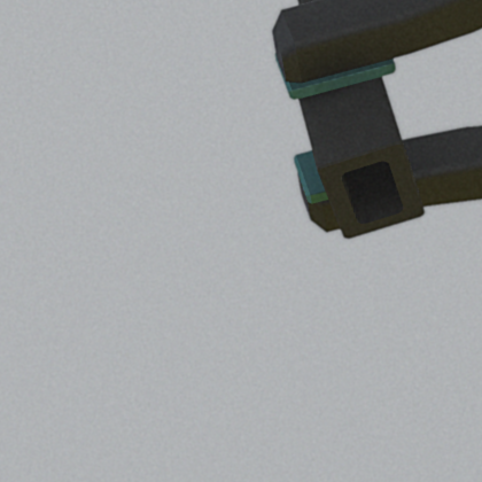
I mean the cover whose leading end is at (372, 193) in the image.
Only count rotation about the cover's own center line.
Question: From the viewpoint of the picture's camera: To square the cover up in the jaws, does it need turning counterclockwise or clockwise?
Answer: Clockwise
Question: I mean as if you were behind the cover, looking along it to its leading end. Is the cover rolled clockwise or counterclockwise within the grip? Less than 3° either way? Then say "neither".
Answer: Clockwise
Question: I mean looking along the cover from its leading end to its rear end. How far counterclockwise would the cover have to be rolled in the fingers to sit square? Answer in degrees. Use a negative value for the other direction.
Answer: -8
